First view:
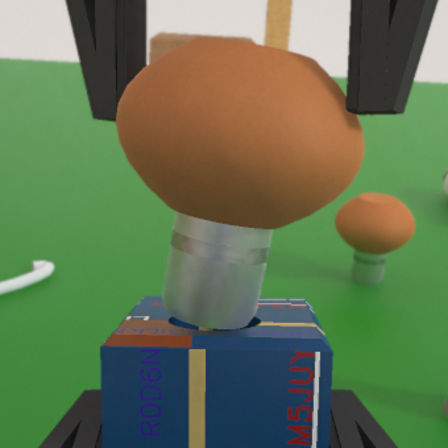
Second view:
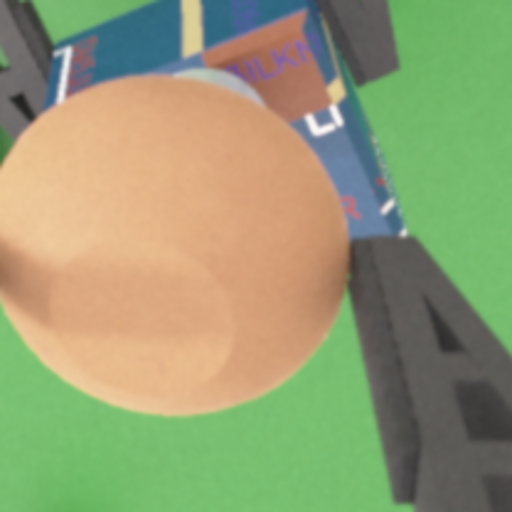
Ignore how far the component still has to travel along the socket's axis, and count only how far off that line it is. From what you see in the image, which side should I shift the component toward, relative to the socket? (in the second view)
The right
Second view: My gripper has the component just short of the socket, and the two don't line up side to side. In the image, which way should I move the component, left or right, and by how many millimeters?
Right, 1.2 mm
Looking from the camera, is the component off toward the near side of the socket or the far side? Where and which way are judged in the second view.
Near side
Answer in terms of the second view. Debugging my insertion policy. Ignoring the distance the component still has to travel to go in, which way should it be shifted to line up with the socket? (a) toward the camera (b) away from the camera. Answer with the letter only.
b
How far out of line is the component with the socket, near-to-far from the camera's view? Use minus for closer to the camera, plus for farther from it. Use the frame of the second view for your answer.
-5.6 mm
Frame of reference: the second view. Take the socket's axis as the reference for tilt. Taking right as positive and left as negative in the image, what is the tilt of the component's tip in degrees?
11°
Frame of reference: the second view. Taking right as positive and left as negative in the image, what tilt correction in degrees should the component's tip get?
-11°
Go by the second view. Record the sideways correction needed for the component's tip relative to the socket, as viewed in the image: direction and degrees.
Left, 11°
